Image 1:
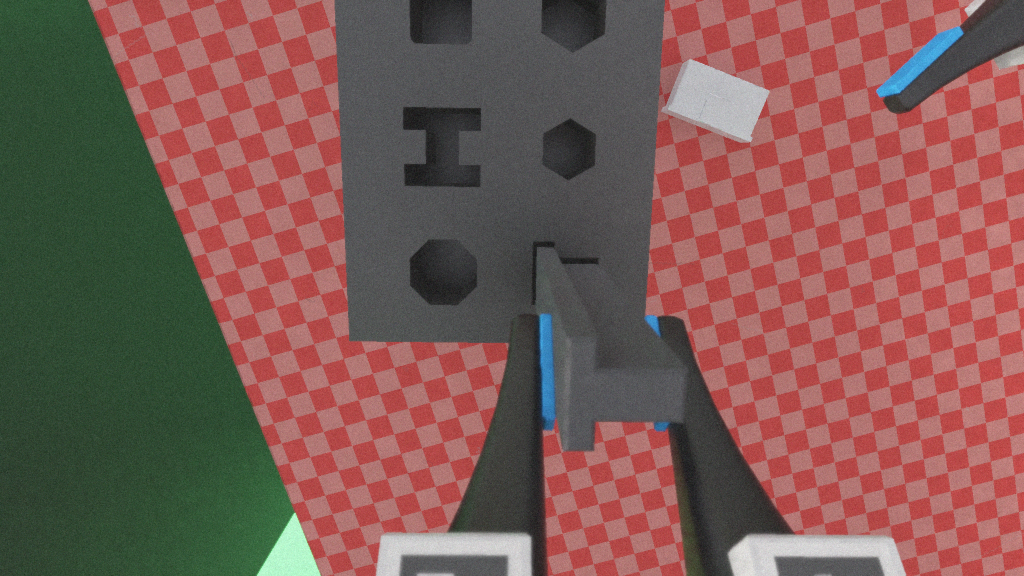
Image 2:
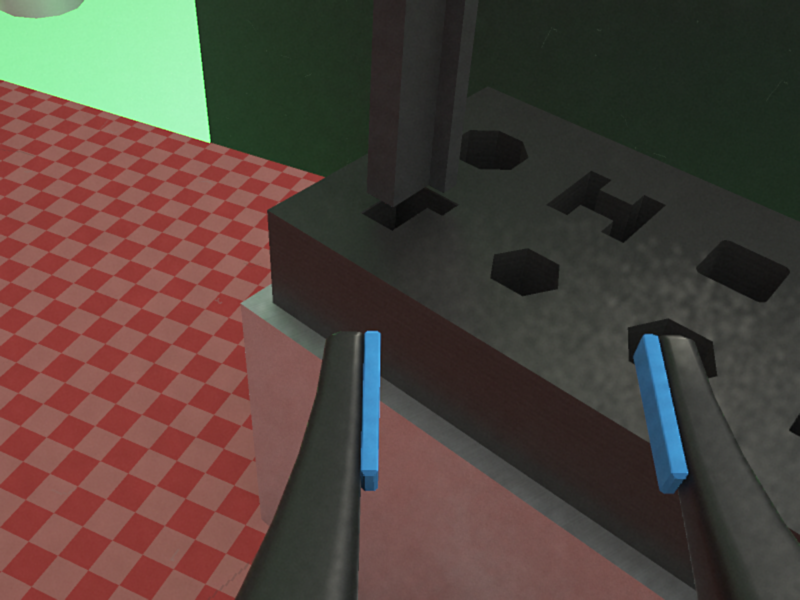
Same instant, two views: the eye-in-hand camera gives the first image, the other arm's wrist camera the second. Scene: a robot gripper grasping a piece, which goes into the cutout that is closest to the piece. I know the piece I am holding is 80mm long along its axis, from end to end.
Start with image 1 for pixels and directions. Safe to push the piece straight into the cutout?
Yes. It's lined up and straight, so guide it straight in.
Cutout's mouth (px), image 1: (565, 274)
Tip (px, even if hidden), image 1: (566, 277)
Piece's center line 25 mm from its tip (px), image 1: (577, 299)
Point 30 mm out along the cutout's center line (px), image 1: (577, 300)
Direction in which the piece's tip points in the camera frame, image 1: [-0.01, -0.21, 0.98]
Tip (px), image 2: (404, 187)
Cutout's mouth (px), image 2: (402, 204)
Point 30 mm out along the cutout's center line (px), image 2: (412, 77)
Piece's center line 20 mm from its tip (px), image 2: (410, 102)
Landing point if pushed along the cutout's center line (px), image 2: (402, 204)
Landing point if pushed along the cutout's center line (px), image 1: (565, 274)
